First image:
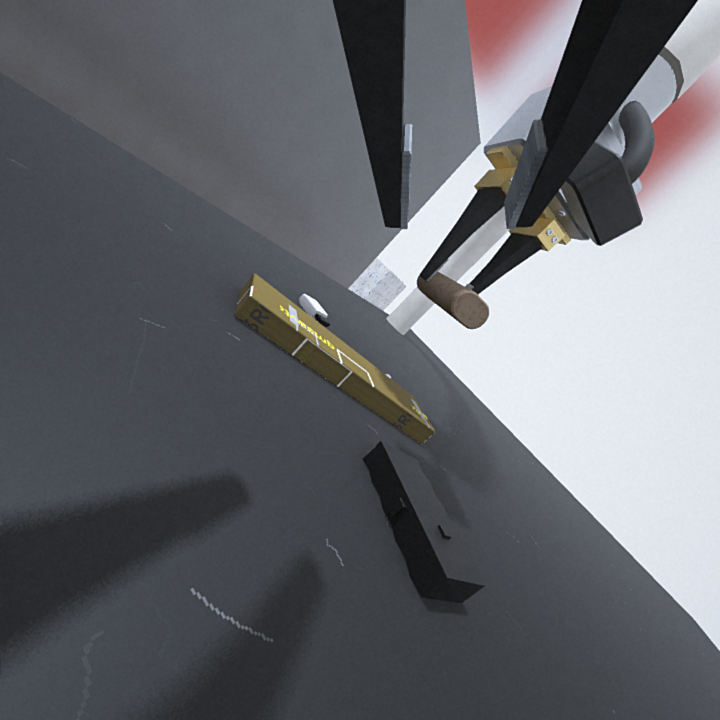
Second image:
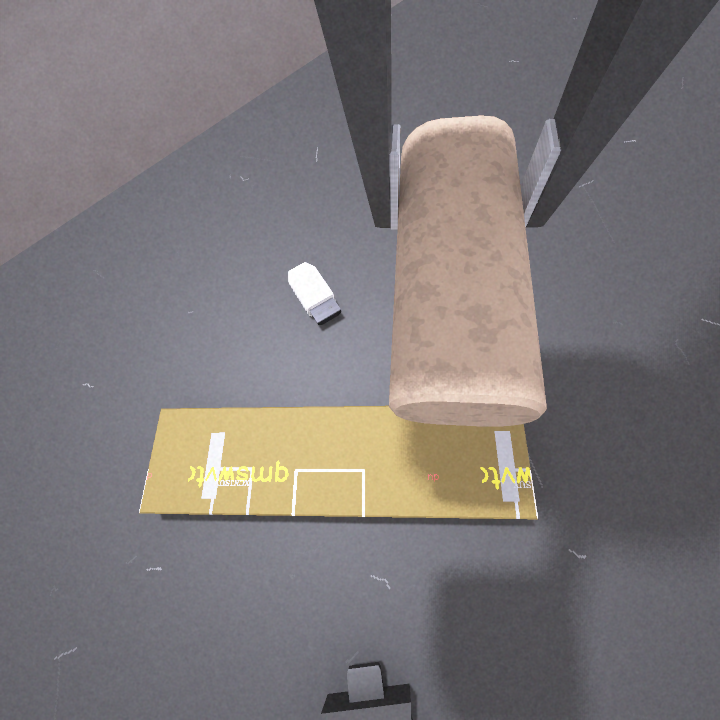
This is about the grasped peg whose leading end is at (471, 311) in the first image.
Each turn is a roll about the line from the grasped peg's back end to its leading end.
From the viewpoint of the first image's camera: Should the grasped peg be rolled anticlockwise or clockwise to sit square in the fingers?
clockwise
